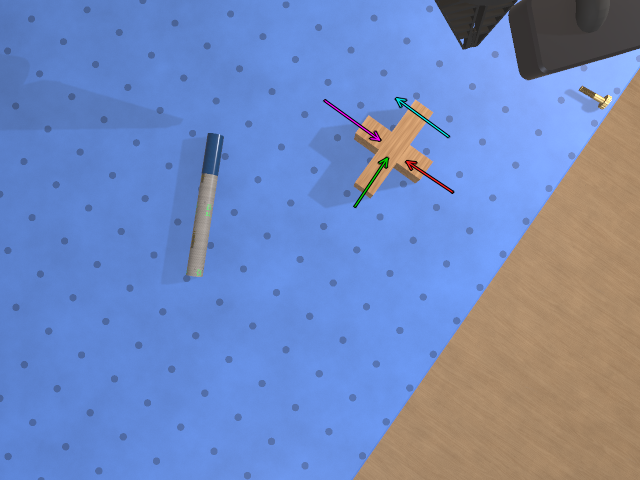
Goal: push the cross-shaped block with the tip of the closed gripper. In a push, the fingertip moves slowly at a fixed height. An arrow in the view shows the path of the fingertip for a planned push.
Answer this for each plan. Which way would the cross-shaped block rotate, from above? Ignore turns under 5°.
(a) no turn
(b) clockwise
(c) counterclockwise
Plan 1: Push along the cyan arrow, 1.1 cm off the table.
c
